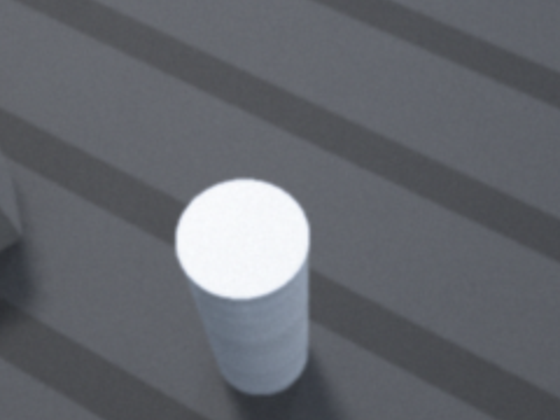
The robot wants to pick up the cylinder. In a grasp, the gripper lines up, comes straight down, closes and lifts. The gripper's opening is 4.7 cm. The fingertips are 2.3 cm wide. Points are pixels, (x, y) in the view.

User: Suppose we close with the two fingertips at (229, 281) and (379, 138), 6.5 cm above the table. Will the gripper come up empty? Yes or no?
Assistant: Yes
